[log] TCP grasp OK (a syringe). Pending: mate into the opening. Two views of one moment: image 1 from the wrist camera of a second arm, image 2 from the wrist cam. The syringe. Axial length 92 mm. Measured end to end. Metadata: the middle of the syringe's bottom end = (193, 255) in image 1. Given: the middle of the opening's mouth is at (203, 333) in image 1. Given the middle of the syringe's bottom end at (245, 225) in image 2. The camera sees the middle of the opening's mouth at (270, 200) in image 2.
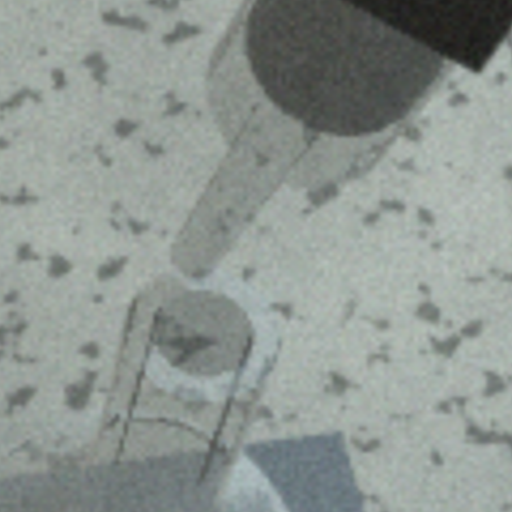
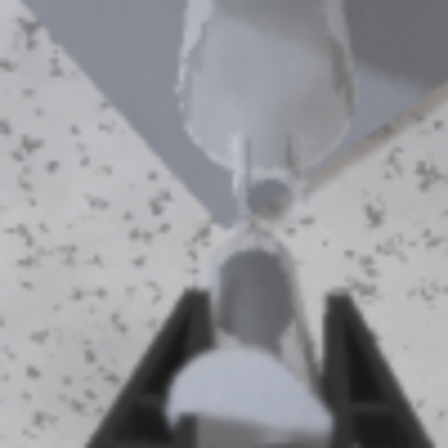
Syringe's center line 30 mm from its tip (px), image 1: (348, 30)
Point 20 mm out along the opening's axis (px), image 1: (255, 169)
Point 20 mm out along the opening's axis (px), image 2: (272, 264)
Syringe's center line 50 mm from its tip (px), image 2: (261, 351)
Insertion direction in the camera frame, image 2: [-0.07, -0.29, 0.95]
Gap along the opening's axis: 3 mm
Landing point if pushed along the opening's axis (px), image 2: (245, 217)
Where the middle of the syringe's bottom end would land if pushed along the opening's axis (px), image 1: (187, 276)
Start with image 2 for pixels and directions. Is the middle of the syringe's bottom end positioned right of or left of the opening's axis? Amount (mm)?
Left, 4 mm
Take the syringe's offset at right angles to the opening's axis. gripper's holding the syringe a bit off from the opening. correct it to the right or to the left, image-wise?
to the right
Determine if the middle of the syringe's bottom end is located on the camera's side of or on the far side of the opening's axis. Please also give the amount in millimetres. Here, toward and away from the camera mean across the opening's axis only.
Far side, 3 mm
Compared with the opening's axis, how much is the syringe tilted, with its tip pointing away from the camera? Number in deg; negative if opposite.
11
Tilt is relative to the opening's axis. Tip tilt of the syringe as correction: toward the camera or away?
As correction, the tip should be tilted 11° toward the camera.
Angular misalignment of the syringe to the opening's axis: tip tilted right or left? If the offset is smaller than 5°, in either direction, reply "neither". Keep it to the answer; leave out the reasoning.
neither
